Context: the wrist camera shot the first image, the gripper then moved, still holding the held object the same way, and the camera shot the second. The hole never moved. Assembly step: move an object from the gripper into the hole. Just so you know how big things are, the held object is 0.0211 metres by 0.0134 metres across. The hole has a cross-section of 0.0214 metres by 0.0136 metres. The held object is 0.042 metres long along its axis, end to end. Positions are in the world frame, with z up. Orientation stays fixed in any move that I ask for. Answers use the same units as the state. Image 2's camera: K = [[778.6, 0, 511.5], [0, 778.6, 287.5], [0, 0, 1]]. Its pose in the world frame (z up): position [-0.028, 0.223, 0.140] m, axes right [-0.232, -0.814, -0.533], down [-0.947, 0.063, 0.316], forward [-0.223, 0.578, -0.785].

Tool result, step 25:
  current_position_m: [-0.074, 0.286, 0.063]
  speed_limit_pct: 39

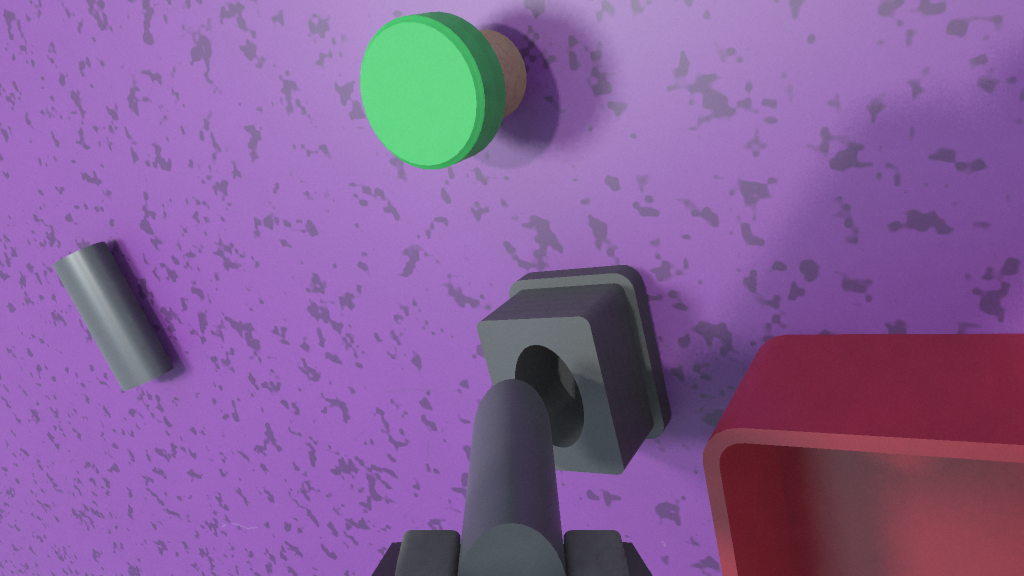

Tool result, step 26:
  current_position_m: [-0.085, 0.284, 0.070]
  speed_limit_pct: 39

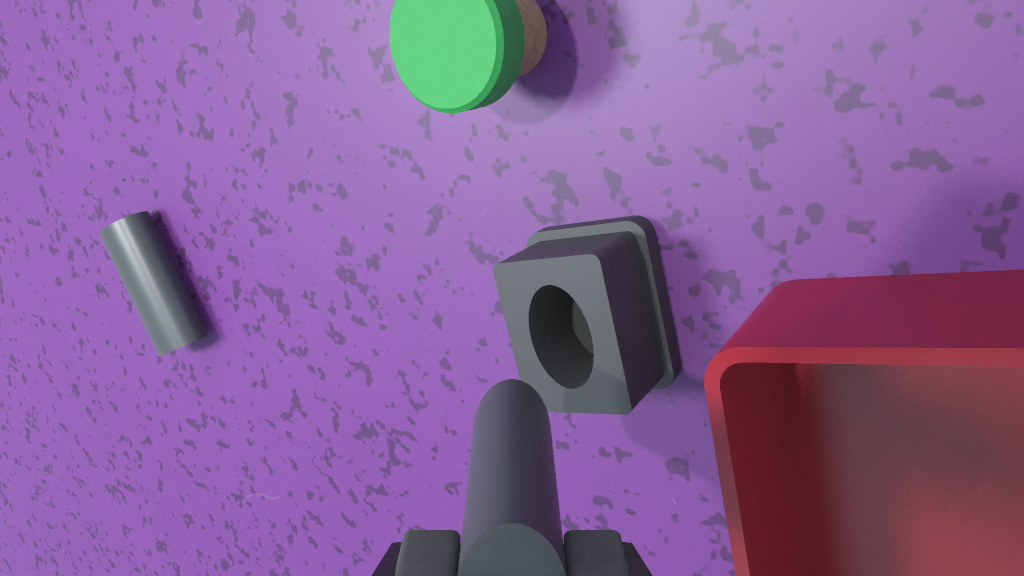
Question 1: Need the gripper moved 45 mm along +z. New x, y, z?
[-0.085, 0.284, 0.115]

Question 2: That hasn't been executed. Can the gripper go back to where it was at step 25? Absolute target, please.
[-0.074, 0.286, 0.063]
